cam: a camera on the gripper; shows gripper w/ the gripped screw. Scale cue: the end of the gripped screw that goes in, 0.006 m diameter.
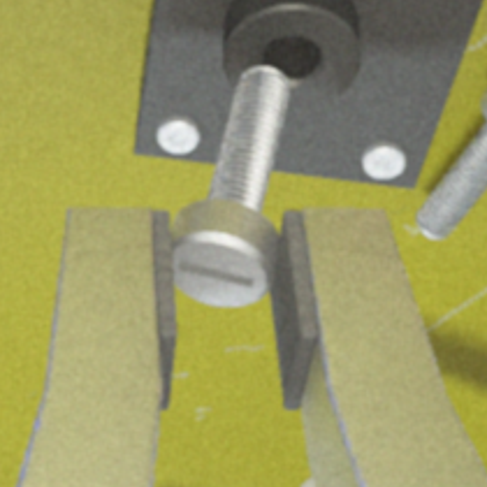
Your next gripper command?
Tilt the gripped screw's back end 9.9° to the right, pivoting on its leading end. Move the gripped screw 3.1 mm to the right and 0.5 mm nearer to the camera. Then push it straight in.
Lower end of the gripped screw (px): (265, 84)
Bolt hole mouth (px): (291, 61)
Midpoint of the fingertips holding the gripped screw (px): (220, 249)
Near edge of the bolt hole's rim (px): (291, 39)
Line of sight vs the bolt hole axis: 39.4°
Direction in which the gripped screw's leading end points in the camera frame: [0.27, -0.71, 0.65]
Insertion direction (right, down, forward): [0.10, -0.70, 0.71]
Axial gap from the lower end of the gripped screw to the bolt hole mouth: 3.4 mm
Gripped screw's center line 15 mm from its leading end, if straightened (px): (265, 174)
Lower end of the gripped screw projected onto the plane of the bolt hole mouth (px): (265, 65)
